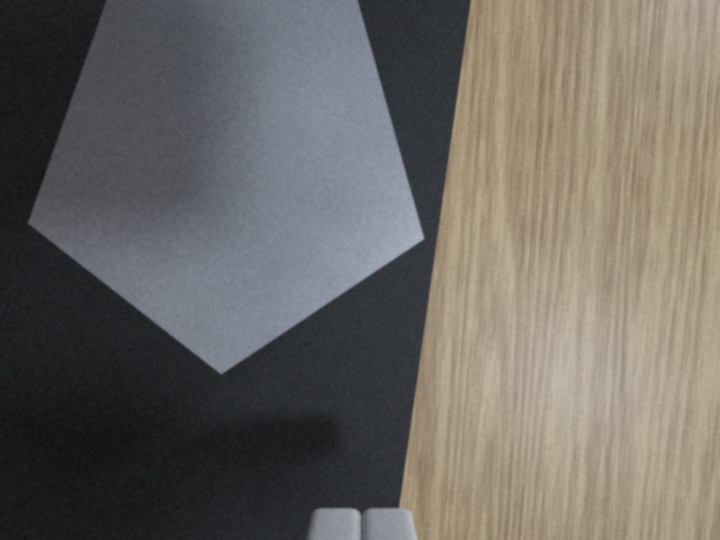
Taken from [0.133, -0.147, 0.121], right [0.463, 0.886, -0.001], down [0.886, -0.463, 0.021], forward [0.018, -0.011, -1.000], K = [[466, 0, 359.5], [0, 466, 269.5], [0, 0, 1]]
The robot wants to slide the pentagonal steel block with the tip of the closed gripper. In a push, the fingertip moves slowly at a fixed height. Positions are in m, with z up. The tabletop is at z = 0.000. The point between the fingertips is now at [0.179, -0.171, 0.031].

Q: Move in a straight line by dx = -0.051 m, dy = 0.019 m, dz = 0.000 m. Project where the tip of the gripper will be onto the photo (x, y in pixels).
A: [326, 253]

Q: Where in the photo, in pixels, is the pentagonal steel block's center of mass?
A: [252, 183]

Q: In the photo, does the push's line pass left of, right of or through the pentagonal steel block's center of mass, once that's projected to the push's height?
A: Right of it

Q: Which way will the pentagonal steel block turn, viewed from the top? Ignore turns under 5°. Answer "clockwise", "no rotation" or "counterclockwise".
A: counterclockwise

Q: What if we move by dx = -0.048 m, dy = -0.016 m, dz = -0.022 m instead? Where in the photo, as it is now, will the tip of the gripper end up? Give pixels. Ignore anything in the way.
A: [211, 332]
